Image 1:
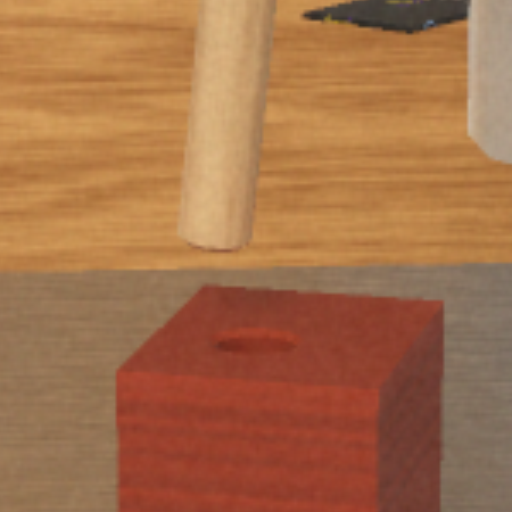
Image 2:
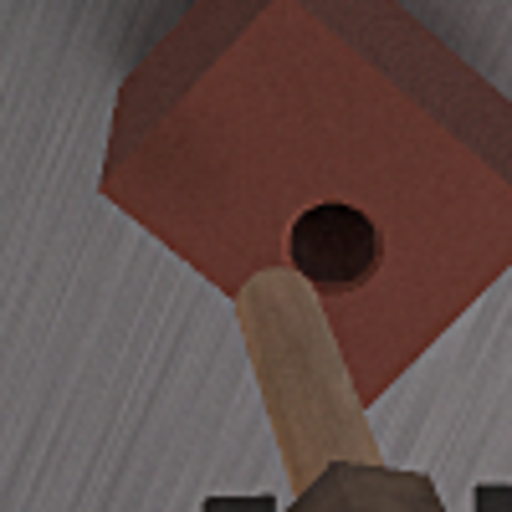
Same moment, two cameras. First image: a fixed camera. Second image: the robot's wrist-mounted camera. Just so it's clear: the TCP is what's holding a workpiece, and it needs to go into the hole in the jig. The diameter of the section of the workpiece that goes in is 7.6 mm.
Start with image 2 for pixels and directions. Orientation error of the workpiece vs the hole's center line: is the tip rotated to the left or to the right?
left

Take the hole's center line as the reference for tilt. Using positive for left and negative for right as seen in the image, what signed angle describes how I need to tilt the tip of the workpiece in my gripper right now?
-8°

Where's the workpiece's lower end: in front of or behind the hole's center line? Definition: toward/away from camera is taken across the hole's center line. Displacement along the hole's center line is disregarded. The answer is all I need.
behind

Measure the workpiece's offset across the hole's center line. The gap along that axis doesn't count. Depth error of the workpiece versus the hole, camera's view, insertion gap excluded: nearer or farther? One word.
farther

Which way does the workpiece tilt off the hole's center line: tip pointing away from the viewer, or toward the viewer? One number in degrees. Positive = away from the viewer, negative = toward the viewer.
2

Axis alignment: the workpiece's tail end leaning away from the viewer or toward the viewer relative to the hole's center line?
toward
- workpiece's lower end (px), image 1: (214, 241)
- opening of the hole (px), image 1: (254, 340)
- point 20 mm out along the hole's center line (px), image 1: (255, 147)
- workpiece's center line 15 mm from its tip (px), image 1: (228, 101)
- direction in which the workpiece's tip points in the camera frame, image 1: [-0.12, 0.91, 0.40]
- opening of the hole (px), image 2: (333, 246)
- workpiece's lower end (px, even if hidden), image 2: (275, 303)
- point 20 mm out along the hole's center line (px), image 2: (335, 331)
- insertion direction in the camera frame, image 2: [0.01, -0.36, 0.93]
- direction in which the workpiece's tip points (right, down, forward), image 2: [-0.12, -0.32, 0.94]
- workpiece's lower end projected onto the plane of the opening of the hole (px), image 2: (276, 264)
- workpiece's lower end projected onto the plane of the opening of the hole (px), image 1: (214, 330)
